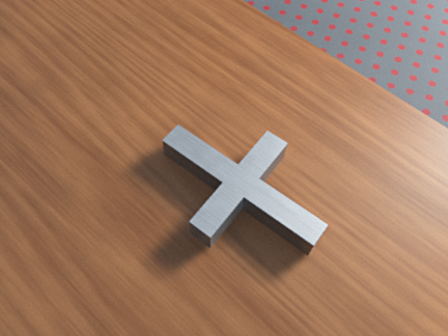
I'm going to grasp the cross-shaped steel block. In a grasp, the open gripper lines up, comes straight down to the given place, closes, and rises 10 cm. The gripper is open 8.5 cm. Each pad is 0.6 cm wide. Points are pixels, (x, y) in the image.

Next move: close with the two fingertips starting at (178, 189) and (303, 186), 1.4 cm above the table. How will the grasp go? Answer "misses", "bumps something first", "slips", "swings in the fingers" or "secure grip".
secure grip
